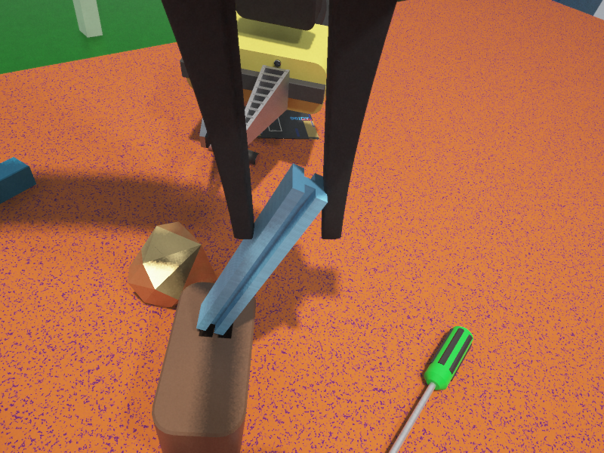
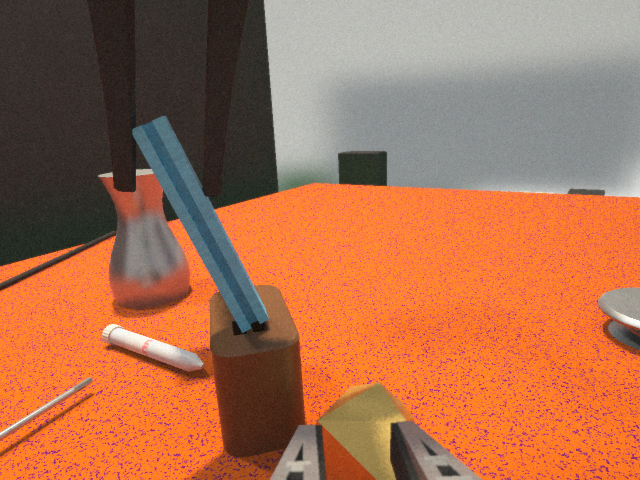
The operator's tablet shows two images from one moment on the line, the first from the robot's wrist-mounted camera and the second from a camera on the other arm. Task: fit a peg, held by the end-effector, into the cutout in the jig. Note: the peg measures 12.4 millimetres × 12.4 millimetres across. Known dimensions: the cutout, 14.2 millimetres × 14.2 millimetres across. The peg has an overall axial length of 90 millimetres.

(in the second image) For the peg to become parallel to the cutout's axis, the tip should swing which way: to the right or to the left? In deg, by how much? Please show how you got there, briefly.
Tip at (254, 319)
50 mm back along its center line: (200, 219)
If it were straight, that would be at (242, 207)
The difference has a component of 43.4 px to the left
At about 2.54 px/mm, that's 43.4 / 2.54 = 17.1 mm
Its back end leans asin(17.1 / 50) = 20° that way, so its tip points to the right
Answer: 20 degrees left

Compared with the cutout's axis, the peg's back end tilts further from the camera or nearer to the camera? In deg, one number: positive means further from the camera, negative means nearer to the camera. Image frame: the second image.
-2

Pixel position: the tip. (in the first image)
(211, 319)

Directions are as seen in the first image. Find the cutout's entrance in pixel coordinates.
(217, 323)

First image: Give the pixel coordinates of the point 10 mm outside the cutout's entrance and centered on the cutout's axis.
(217, 311)

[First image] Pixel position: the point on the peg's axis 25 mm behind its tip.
(232, 290)

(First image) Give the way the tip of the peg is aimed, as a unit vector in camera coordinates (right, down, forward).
[-0.48, 0.62, 0.62]

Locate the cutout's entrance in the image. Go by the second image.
(249, 325)

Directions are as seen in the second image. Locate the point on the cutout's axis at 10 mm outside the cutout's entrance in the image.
(247, 304)

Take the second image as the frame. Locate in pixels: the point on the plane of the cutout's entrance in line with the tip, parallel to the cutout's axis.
(254, 324)

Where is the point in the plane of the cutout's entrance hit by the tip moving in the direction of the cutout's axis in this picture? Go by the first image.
(211, 322)

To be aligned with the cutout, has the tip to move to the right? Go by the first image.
Yes

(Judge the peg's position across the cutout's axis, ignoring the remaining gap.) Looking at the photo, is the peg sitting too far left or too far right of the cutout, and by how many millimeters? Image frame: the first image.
Too far left, 2.3 mm
